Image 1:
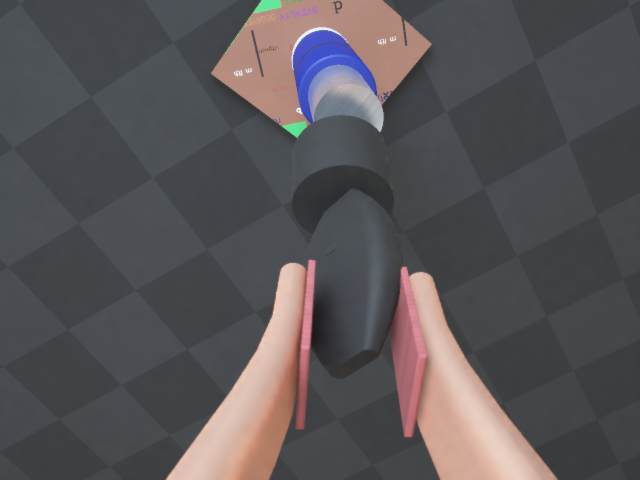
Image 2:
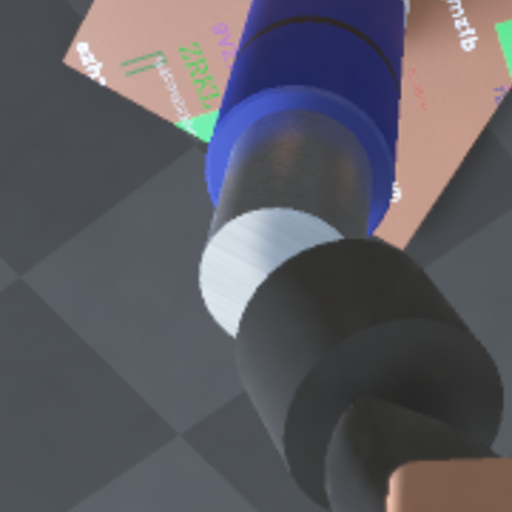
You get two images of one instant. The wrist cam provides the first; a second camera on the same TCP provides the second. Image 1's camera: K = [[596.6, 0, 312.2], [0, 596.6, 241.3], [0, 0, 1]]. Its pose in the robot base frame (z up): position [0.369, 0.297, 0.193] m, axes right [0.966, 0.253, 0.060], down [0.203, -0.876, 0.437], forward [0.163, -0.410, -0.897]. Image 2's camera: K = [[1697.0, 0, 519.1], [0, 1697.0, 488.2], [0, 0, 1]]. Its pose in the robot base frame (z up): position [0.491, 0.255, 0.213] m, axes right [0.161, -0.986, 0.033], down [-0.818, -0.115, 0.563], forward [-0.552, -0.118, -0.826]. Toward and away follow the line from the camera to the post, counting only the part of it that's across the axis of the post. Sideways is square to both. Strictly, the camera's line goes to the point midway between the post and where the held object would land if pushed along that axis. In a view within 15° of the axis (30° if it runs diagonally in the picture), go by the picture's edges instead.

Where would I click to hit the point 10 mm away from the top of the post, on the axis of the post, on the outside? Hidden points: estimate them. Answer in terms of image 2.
(273,324)
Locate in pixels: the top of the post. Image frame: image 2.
(281,282)
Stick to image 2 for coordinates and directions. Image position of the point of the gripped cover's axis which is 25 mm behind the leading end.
(413,449)
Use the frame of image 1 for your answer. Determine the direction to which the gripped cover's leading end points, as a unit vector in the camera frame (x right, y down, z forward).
[-0.01, -0.72, 0.69]
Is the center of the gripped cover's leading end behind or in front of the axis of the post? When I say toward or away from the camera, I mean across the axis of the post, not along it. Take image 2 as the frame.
Behind
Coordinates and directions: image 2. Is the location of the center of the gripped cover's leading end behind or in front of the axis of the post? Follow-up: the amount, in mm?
Behind, 1 mm
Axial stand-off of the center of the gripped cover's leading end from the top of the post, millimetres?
8 mm
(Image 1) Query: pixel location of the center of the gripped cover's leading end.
(339,153)
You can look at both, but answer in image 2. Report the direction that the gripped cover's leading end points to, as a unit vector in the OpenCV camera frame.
[-0.38, -0.53, 0.76]
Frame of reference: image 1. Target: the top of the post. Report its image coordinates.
(348,119)
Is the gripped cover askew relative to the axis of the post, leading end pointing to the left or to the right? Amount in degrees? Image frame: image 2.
Left, 20°
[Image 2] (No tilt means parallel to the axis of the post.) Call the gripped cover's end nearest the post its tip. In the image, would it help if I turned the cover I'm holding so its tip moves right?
Yes
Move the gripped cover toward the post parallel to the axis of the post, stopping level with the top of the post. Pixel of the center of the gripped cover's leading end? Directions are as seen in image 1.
(336,144)
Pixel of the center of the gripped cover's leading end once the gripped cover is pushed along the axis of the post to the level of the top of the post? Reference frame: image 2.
(343,301)
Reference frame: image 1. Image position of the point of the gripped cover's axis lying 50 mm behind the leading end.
(349,308)
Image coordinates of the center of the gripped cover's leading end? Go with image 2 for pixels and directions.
(339,336)
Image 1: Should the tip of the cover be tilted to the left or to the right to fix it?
The tip should be tilted to the left.
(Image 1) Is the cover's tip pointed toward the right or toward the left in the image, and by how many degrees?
Toward the right, 10°
